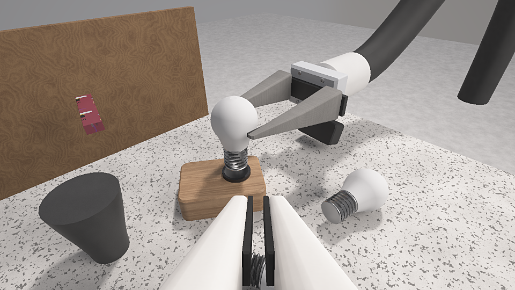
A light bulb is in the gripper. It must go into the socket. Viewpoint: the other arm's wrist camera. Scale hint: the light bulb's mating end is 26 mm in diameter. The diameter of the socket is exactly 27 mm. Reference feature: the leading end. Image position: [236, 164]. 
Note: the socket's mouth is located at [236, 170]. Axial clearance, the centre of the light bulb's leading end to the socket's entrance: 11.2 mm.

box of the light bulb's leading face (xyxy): [225, 157, 246, 171]
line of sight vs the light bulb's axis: 52°
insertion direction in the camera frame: [0.01, 0.81, 0.58]
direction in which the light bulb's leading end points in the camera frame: [-0.02, 0.83, 0.56]
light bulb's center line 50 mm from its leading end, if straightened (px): [232, 124]
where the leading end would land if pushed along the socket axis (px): [236, 172]
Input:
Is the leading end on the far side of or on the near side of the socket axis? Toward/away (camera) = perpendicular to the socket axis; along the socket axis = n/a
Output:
near side
